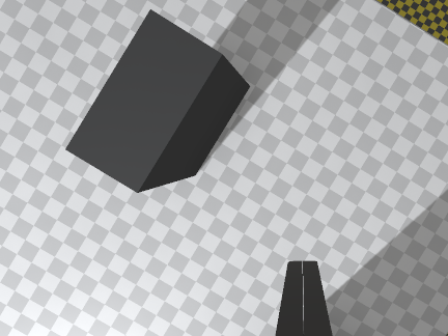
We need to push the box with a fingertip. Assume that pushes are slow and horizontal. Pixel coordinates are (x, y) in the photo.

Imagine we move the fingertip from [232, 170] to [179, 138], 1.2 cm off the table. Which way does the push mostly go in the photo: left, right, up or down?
left

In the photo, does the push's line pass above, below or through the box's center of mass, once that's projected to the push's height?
Below it

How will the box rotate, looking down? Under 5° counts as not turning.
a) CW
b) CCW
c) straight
a
